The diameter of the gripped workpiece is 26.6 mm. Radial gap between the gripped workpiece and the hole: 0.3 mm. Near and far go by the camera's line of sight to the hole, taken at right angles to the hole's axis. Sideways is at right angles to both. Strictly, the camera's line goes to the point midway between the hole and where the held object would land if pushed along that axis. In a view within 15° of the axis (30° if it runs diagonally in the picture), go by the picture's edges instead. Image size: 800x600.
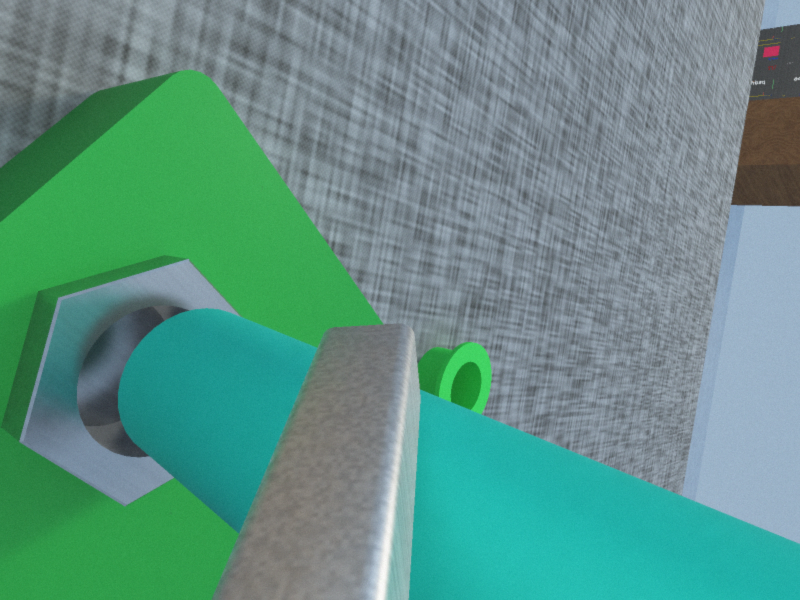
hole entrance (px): (158, 381)
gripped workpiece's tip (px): (198, 384)
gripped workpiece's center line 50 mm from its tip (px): (413, 514)
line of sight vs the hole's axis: 31 degrees
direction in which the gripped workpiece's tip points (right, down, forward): [-0.72, -0.20, 0.67]
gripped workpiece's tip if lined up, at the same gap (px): (183, 392)
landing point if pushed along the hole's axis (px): (173, 374)
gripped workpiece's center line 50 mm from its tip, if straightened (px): (429, 478)
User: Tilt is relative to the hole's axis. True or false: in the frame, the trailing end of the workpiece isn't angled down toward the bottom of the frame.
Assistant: False
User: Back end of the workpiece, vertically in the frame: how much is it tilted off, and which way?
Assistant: 5°, down
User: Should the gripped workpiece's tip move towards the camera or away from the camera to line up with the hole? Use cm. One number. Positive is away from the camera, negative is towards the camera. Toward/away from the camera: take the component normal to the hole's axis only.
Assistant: -0.19
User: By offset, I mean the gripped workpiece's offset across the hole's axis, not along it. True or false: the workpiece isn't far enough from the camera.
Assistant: False
